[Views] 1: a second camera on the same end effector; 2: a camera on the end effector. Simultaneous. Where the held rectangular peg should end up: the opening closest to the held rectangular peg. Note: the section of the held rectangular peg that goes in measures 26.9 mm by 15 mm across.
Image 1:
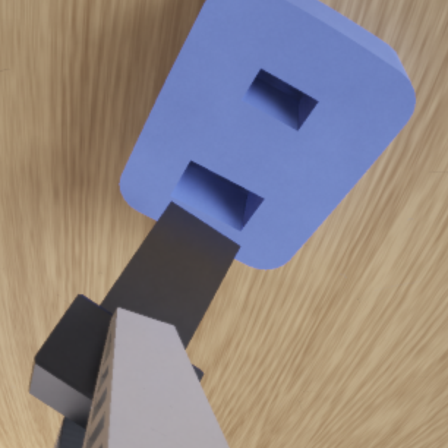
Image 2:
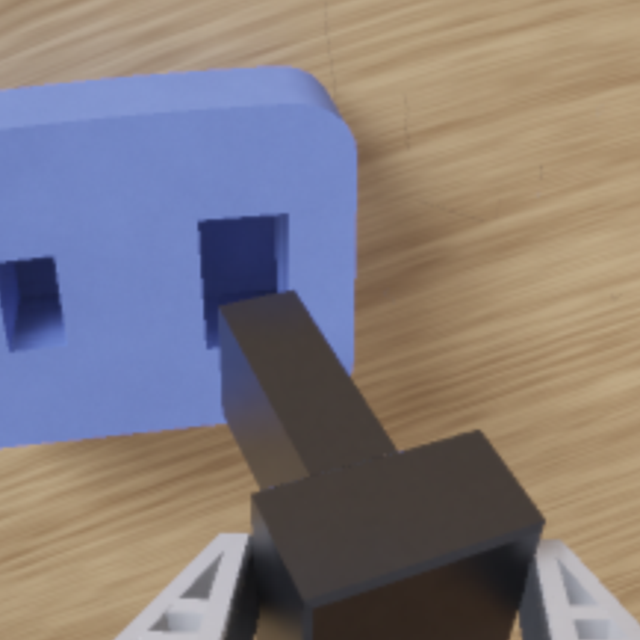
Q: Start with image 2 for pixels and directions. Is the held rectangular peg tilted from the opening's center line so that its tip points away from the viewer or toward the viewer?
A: toward
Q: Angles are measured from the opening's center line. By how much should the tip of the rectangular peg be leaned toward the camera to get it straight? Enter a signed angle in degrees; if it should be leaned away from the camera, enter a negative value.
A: -11°
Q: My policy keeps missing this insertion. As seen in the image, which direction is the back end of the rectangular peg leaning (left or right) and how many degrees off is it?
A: Right, 12 degrees
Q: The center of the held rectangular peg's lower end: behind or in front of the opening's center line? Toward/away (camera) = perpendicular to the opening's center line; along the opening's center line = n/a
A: behind
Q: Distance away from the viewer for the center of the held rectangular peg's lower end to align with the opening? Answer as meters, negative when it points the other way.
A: -0.0027
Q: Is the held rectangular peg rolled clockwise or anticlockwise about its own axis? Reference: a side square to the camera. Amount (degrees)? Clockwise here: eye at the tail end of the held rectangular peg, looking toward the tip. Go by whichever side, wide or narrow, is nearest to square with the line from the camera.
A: 22 degrees clockwise
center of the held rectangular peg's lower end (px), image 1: [198, 234]
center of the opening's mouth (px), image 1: [216, 197]
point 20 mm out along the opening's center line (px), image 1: [207, 230]
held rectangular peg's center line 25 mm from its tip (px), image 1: [164, 290]
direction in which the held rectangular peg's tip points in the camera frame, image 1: [0.43, -0.72, 0.54]
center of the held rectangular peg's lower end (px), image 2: [256, 353]
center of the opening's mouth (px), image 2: [245, 283]
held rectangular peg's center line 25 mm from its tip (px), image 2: [304, 439]
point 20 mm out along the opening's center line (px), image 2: [255, 329]
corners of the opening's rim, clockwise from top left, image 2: [197, 220], [288, 213], [290, 341], [206, 349]
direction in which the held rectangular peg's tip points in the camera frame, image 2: [-0.46, -0.68, 0.58]
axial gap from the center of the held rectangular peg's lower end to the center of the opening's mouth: 0.0244 m
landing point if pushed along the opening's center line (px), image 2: [245, 294]
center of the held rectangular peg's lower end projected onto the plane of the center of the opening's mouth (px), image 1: [210, 193]
